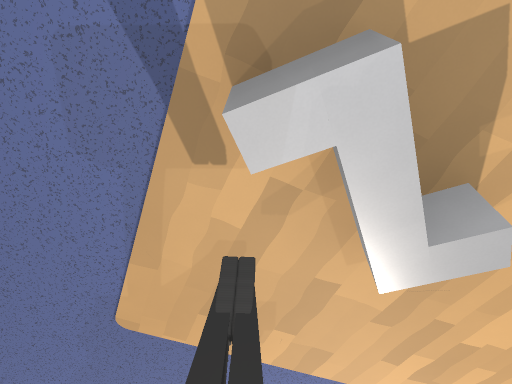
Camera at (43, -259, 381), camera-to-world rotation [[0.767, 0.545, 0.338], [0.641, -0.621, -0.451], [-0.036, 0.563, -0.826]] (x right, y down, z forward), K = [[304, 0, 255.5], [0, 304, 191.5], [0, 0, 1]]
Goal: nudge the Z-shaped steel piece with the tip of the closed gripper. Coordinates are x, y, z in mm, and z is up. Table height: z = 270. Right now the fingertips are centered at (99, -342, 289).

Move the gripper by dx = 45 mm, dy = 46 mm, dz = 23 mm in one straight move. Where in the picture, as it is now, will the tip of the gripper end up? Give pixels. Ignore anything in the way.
(413, 303)

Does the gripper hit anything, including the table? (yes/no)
no

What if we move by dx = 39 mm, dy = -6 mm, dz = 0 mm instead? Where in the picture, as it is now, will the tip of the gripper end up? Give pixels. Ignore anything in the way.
(294, 306)

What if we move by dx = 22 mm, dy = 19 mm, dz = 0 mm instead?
(306, 262)
